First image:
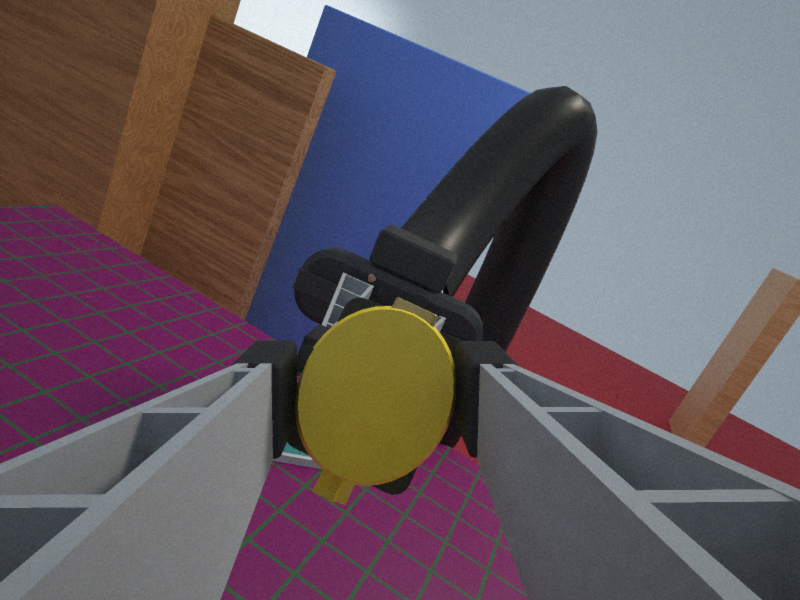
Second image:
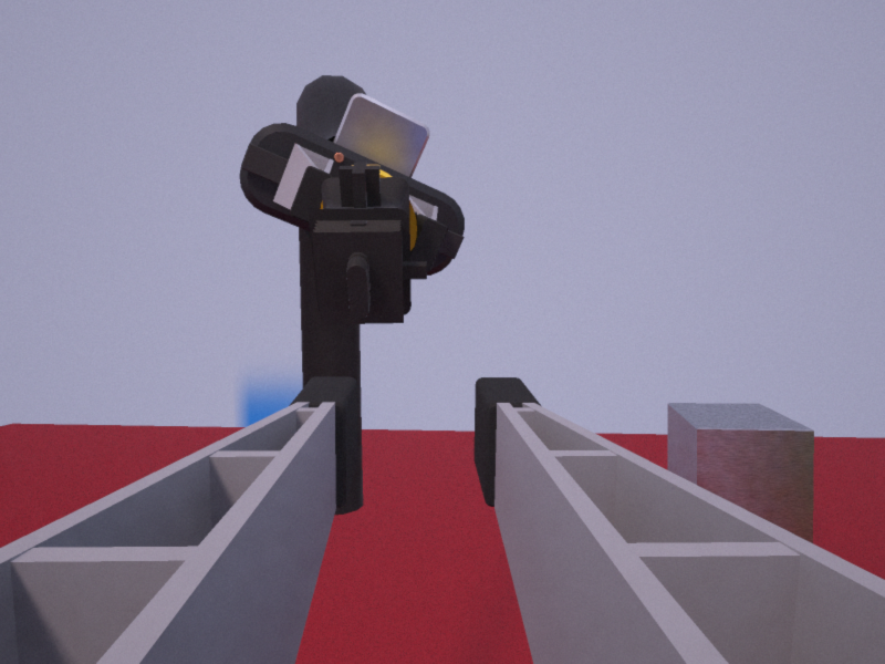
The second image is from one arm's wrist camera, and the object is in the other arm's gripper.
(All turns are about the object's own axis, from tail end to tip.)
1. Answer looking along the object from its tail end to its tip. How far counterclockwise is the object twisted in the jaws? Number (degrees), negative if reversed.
-25

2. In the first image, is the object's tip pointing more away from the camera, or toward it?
Away

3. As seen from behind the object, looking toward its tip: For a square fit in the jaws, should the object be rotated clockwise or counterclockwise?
Counterclockwise

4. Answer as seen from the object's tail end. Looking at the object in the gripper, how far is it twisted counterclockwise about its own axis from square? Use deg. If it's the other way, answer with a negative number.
-25
